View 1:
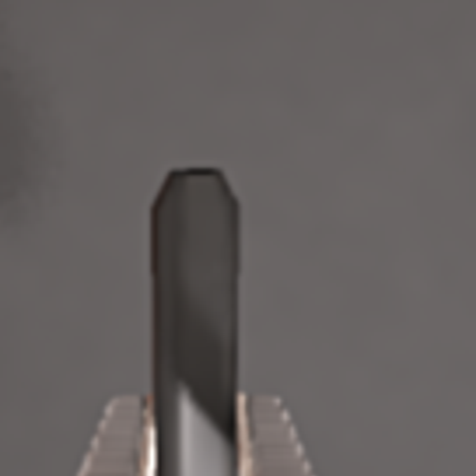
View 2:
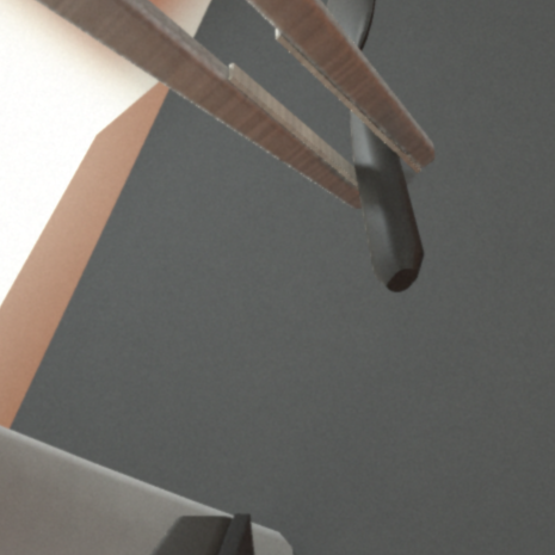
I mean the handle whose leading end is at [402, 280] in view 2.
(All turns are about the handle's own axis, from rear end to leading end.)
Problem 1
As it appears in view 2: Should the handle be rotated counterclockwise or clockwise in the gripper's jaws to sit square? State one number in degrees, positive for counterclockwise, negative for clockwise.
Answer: -19
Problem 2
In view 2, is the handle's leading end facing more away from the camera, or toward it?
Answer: Toward
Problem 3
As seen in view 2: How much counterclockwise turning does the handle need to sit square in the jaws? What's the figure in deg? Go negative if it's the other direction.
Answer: -19
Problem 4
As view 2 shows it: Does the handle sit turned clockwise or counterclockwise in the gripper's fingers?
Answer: Counterclockwise
